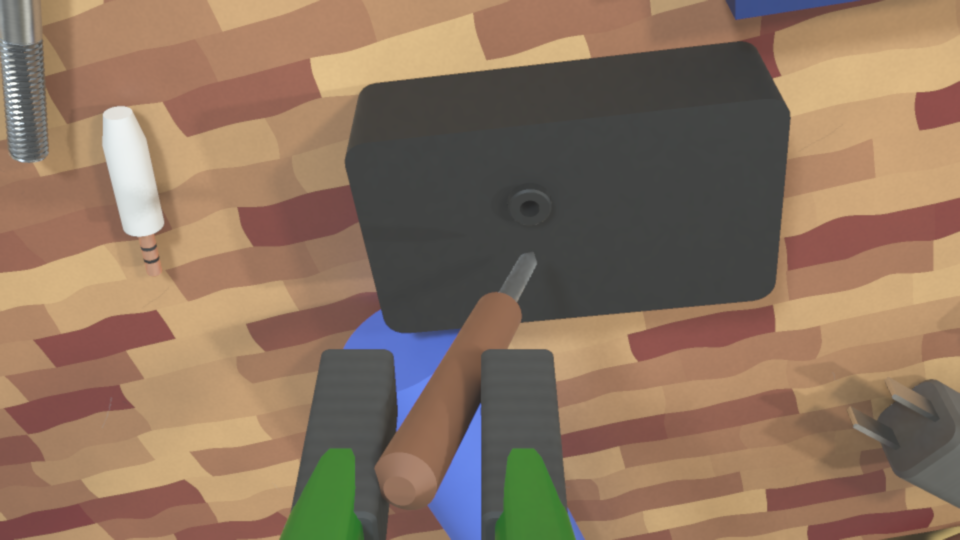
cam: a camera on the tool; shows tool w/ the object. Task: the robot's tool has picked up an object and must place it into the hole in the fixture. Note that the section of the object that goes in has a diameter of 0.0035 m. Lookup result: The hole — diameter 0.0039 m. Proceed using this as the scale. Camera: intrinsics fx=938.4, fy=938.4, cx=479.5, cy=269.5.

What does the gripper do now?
Swing the object's rear end 12.0 degrees right and 18.5 degrees farther from the camera, pivoting on its leading end. Shift the object 6 mm closer to the camera. Then guide it straight in.
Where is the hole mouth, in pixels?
(529, 208)
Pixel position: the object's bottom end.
(532, 252)
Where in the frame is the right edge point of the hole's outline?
(539, 208)
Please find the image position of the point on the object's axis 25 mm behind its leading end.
(504, 302)
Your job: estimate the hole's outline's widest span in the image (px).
20
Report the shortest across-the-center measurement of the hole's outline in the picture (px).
16
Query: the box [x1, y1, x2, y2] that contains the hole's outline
[519, 200, 539, 217]
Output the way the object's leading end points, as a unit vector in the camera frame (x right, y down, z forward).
[0.24, -0.35, 0.91]
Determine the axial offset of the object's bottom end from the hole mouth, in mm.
6
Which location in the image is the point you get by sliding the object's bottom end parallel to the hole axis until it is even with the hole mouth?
(531, 233)
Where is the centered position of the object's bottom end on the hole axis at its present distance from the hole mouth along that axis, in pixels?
(531, 228)
